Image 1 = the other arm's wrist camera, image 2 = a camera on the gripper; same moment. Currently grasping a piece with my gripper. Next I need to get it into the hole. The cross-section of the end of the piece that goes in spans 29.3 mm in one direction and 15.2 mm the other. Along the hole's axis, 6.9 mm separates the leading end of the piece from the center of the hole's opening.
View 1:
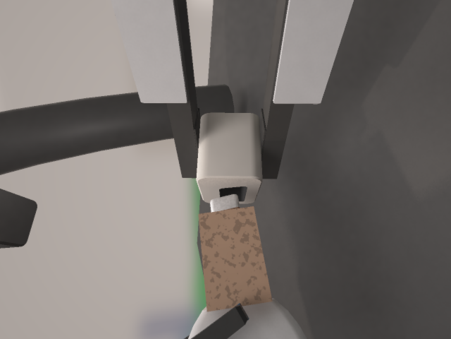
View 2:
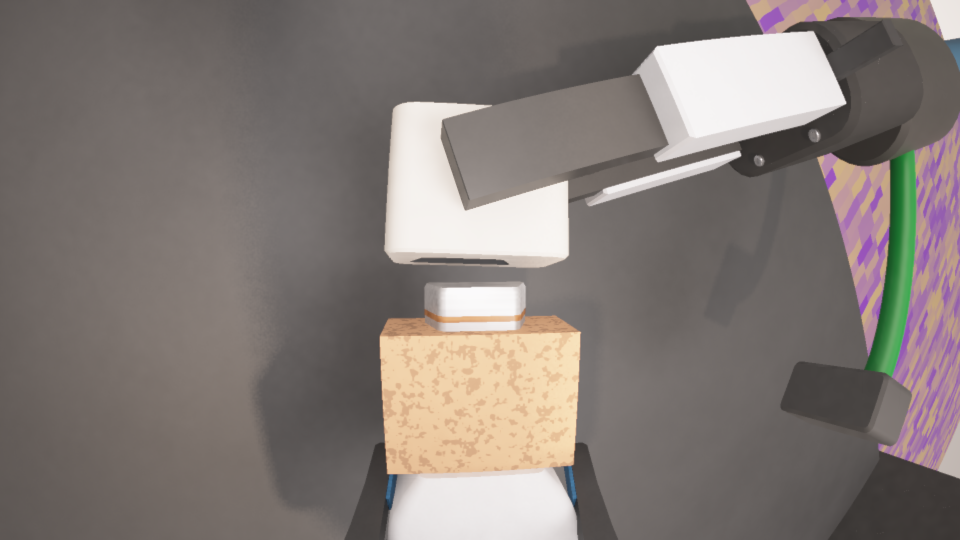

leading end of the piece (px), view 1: (223, 203)
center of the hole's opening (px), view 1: (232, 194)
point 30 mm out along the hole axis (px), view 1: (232, 246)
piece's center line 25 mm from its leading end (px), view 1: (230, 248)
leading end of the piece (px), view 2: (477, 284)
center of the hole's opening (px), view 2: (461, 261)
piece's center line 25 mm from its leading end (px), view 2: (477, 372)
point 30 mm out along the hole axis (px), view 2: (459, 365)
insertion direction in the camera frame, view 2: [0.02, -1.00, 0.07]
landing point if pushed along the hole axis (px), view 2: (477, 259)
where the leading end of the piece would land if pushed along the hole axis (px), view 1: (224, 192)

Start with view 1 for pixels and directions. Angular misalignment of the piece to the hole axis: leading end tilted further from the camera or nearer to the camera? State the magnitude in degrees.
2 deg further

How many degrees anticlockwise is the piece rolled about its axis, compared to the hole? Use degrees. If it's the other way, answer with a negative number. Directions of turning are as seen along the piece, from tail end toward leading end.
0

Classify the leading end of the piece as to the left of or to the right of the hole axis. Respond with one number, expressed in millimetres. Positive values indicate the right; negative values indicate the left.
-5.1

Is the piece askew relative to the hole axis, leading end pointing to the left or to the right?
left

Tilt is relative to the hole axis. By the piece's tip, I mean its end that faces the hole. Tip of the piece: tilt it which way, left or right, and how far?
9° to the right

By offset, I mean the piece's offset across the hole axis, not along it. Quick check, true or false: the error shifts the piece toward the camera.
True

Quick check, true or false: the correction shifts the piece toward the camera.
False
